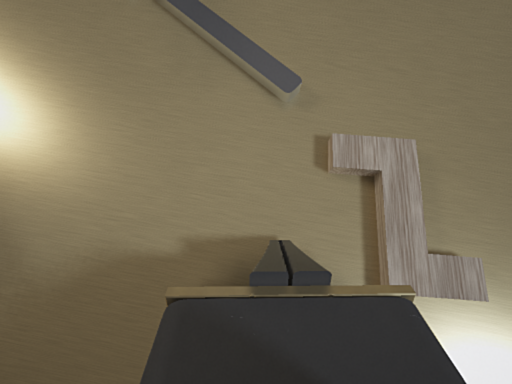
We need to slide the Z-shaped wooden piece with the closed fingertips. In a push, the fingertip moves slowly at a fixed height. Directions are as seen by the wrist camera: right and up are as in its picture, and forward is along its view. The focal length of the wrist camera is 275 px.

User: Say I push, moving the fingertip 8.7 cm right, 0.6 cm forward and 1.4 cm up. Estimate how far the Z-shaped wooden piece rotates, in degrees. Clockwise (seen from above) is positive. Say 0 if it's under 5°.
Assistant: -28
